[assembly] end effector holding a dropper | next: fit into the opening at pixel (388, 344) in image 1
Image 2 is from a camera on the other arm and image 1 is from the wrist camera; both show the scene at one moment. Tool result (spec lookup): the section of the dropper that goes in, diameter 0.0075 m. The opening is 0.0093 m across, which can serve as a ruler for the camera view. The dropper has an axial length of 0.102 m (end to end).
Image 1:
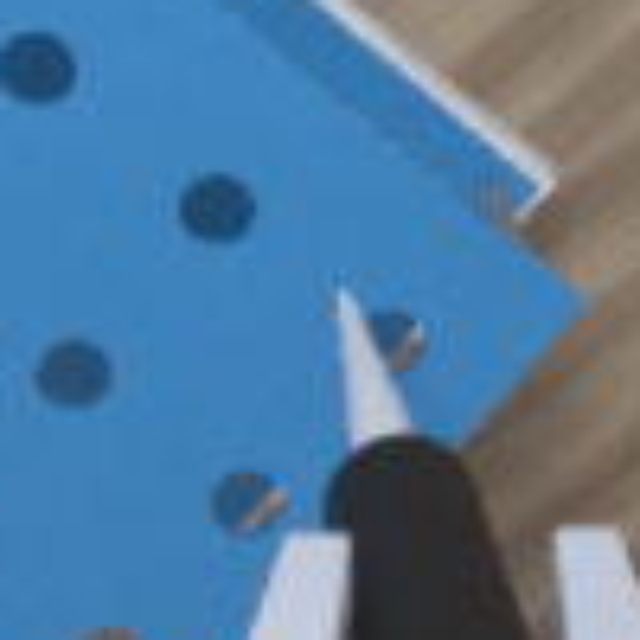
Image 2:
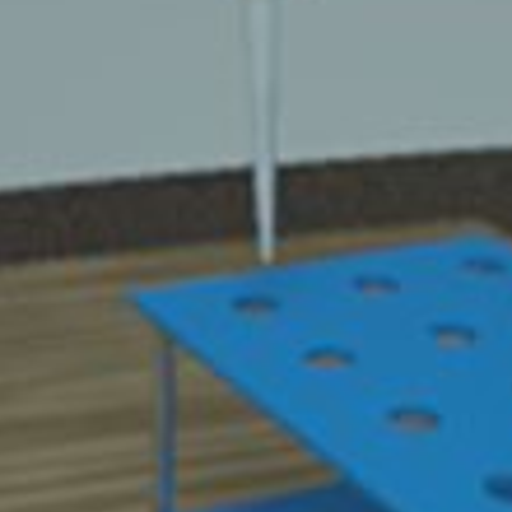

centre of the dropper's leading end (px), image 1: (345, 296)
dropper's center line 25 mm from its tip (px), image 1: (366, 376)
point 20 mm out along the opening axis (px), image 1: (394, 406)
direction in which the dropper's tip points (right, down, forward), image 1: [-0.18, -0.21, 0.96]
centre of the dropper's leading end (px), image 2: (266, 258)
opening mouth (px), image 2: (256, 305)
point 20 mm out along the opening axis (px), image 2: (261, 208)
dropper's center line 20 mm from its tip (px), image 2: (264, 154)
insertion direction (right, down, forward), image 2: [-0.07, 0.89, 0.46]
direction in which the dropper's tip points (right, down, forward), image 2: [0.00, 0.90, 0.43]
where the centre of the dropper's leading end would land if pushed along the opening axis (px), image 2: (263, 330)
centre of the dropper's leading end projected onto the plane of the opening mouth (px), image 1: (343, 258)
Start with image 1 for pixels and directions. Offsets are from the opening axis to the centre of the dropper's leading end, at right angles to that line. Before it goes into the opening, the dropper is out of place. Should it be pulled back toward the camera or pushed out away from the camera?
Pushed out
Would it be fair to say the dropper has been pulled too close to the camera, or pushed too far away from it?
pulled
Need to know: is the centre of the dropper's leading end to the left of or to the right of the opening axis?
left
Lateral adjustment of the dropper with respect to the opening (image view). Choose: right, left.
Right
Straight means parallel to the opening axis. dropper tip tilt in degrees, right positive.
-4
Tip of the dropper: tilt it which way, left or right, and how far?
4° to the right
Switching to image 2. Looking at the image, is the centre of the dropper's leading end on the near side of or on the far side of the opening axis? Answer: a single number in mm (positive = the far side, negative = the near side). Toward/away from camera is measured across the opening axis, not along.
-13
